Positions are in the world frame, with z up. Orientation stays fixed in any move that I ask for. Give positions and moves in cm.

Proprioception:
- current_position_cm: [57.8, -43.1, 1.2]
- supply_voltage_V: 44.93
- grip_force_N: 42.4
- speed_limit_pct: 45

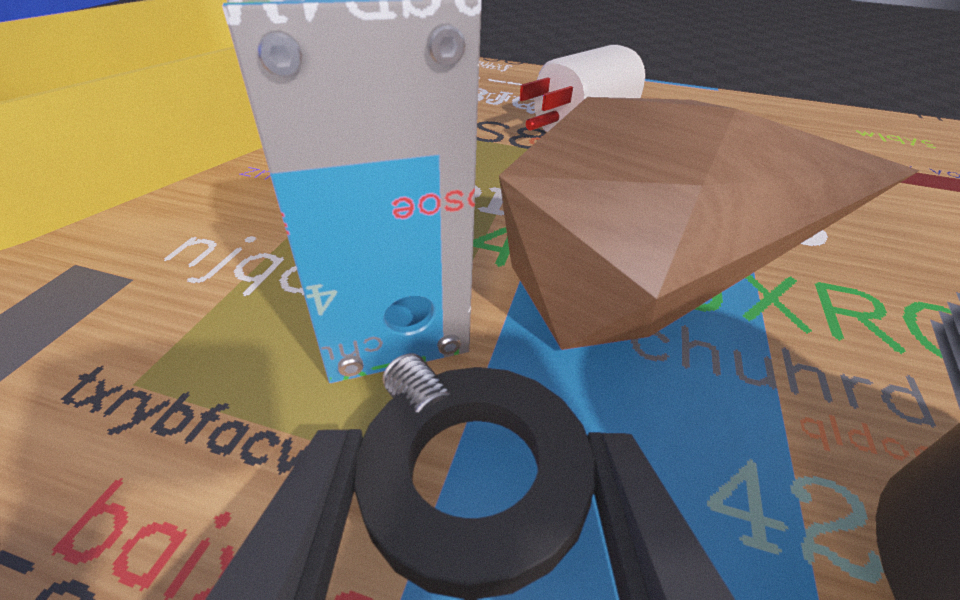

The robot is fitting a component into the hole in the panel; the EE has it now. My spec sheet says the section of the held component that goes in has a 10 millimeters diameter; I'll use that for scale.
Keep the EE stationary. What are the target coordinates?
[57.8, -43.1, 1.2]
